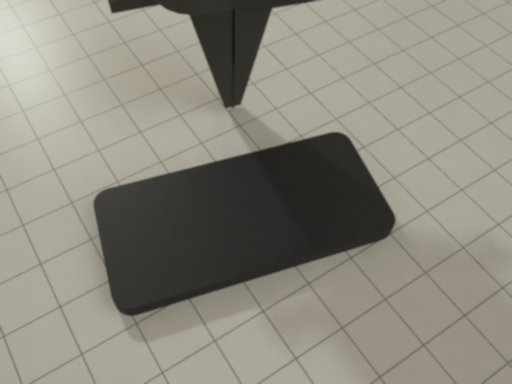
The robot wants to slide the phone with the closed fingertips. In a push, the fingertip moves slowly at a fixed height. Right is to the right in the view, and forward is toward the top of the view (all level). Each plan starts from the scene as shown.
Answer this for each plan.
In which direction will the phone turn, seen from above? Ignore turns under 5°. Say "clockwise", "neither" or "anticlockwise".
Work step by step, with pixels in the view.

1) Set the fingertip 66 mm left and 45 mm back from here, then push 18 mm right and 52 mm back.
Center of mass: (244, 214)
Path: (106, 158) to (125, 240)
Looking along the push, its line passes 60 mm right of the center of mass.
Pushing on the right turns it counterclockwise.
Answer: anticlockwise

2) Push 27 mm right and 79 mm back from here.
Center of mass: (244, 214)
Path: (230, 101) to (278, 211)
Looking along the push, its line passes 17 mm left of the center of mass.
Pushing on the left turns it clockwise.
Answer: clockwise

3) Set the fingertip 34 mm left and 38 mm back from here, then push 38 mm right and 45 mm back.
Center of mass: (244, 214)
Path: (167, 148) to (233, 217)
Looking along the push, its line passes 6 mm right of the center of mass.
Pushing on the right turns it counterclockwise.
Answer: anticlockwise
